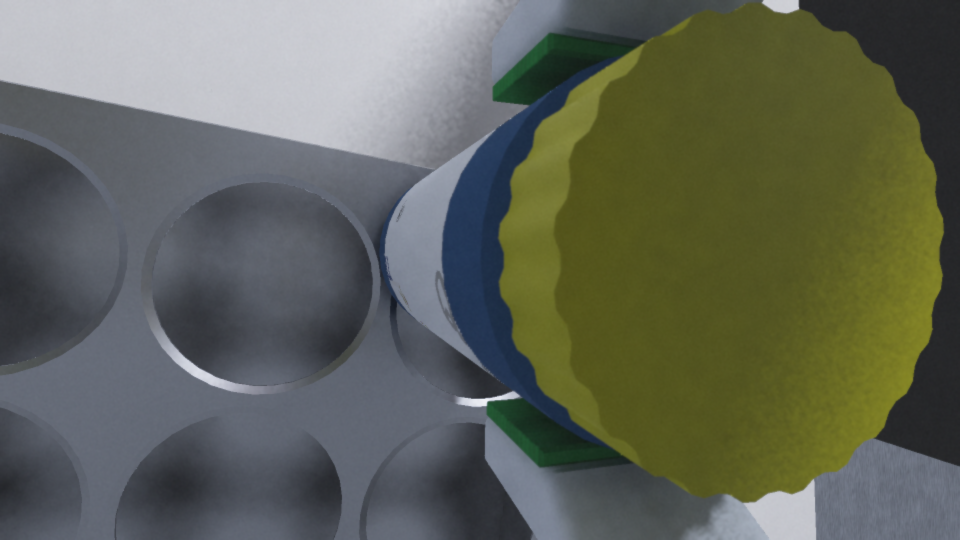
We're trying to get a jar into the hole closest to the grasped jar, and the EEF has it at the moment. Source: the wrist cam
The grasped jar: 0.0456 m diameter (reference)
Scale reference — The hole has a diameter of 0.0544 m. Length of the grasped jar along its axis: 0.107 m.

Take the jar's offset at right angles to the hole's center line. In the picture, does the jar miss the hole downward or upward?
It misses upward in the picture.
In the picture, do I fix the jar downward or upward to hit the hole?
Fix it downward in the picture.
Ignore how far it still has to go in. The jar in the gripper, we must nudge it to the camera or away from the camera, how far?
Away from the camera, 12.5 mm.
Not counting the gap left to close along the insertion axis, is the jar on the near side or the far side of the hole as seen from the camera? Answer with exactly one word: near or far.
near
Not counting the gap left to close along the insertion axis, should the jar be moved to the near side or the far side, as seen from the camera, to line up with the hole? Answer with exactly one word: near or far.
far
